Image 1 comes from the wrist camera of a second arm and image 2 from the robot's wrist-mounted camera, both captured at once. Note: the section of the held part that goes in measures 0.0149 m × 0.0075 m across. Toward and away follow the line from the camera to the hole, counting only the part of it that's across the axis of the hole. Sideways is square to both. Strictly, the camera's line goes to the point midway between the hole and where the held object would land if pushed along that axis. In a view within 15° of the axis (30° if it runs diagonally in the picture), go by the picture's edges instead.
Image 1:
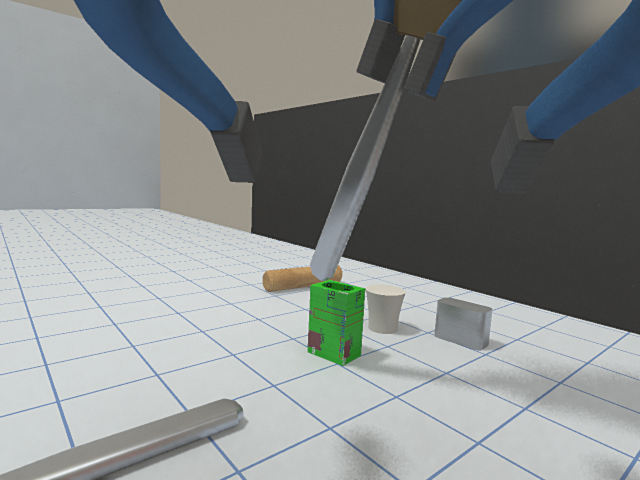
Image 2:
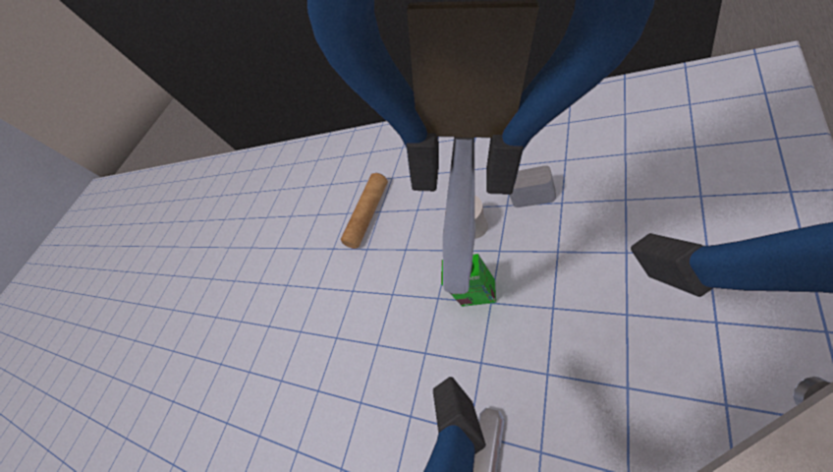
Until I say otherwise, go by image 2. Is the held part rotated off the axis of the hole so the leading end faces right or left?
Left
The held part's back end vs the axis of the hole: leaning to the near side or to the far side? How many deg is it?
13° to the near side
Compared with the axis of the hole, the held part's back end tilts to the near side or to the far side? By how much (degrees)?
13° to the near side
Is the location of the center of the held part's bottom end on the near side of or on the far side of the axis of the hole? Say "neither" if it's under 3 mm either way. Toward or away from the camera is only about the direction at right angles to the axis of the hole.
Near side
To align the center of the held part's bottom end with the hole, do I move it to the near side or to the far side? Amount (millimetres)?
16 mm to the far side
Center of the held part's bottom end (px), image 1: x=318, y=276
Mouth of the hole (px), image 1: x=337, y=286
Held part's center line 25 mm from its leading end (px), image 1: x=335, y=234
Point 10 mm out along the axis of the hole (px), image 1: x=338, y=269
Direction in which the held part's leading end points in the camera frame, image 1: [-0.33, 0.87, 0.36]
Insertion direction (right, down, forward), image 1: [-0.05, 0.99, 0.14]
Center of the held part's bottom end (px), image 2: x=455, y=289
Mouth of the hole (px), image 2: x=459, y=268
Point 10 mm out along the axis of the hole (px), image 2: x=454, y=261
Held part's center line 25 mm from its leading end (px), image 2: x=456, y=270
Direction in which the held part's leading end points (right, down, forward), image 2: [0.07, 0.54, 0.84]
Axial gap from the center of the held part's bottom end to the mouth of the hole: 9 mm
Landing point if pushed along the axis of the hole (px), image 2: x=460, y=295
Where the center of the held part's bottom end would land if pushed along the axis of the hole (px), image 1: x=318, y=293
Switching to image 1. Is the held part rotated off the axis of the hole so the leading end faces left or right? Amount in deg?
17° left
